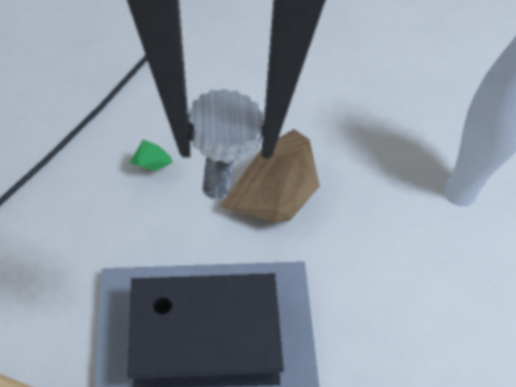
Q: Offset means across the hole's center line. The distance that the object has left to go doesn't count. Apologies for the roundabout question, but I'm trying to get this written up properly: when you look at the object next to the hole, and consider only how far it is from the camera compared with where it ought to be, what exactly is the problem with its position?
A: It's too close to the camera

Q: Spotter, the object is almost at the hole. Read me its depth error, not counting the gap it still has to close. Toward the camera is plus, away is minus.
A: +7.6 mm

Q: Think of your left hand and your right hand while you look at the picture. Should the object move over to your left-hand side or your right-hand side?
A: It should move over to the left-hand side.

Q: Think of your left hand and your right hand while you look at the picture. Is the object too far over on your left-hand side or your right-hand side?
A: It's too far over on the right-hand side.

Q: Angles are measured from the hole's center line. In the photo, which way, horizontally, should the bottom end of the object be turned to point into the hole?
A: Right

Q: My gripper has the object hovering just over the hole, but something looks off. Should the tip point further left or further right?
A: Further right.

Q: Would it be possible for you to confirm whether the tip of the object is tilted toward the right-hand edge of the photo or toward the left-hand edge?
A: It is tilted toward the left-hand edge.
